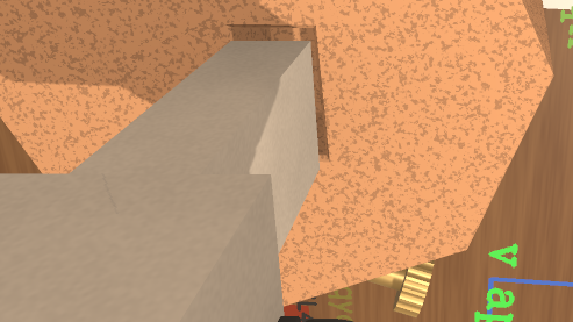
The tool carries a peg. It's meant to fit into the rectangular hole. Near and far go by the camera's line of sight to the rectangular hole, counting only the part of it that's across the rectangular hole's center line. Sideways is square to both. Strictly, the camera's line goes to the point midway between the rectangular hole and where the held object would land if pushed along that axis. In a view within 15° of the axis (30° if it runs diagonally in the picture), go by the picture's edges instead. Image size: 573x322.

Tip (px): (276, 106)
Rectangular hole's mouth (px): (278, 95)
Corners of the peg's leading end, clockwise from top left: (231, 40), (310, 40), (319, 168), (245, 168)
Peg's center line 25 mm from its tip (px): (227, 171)
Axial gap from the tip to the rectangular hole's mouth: 1.6 mm
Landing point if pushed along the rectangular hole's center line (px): (279, 102)
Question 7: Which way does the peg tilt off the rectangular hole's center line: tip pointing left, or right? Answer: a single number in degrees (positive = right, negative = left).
0.0
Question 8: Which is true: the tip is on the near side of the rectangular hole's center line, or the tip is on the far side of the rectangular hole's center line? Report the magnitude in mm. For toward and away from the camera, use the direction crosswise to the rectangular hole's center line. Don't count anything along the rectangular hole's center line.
1.4 mm to the far side
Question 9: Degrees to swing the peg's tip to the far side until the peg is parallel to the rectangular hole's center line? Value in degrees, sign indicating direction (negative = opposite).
-4.8
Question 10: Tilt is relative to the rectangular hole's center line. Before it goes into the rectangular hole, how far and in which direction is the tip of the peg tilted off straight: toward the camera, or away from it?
4.8° away from the camera
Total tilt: 4.8 deg
